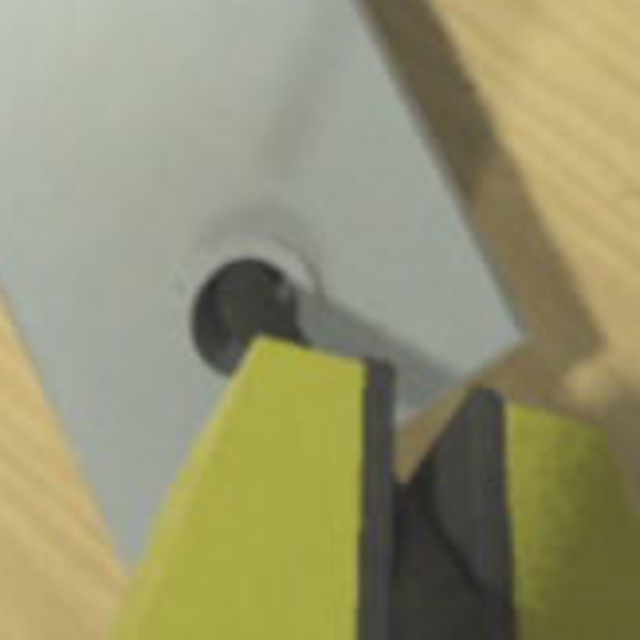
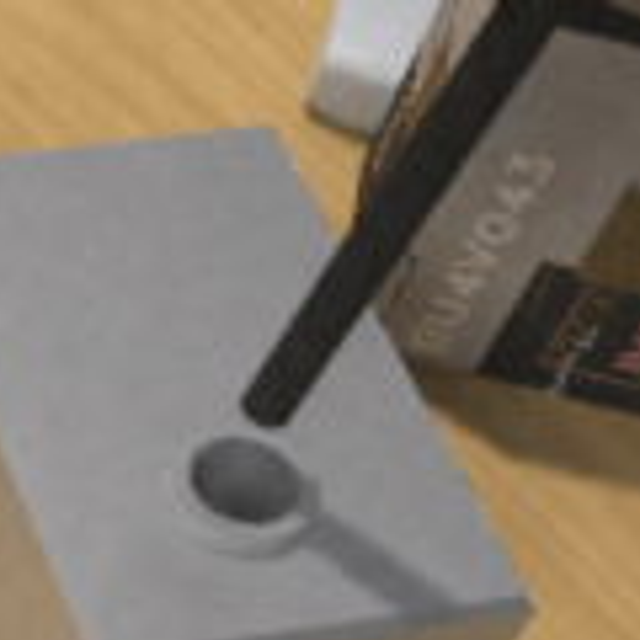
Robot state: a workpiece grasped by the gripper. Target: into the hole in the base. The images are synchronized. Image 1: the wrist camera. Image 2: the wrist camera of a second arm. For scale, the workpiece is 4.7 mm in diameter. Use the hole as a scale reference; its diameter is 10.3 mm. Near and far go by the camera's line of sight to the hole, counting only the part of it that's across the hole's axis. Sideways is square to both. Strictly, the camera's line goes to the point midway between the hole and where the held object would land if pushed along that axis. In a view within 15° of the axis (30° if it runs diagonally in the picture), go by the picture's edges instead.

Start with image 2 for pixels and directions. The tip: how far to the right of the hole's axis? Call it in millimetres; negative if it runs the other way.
-1.3
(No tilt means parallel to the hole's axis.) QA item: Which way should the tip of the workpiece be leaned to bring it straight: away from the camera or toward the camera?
The tip should be leaned 4° away from the camera.
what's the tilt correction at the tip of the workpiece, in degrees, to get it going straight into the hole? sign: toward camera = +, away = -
-4°
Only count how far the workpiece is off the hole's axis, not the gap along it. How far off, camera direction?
3.5 mm too far from the camera.
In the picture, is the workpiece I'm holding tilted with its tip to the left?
Yes
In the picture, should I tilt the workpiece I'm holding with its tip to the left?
No
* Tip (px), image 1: [242, 291]
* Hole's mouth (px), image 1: [245, 318]
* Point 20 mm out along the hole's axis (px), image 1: [253, 404]
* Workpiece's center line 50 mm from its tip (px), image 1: [373, 519]
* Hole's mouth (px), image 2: [245, 480]
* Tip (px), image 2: [264, 410]
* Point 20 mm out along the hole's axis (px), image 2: [342, 290]
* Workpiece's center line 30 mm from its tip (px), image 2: [474, 93]
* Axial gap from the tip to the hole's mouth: 4.5 mm
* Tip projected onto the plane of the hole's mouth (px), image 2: [244, 450]
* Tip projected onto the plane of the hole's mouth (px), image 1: [241, 275]
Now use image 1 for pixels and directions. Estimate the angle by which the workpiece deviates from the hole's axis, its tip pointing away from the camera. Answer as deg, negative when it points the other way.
2
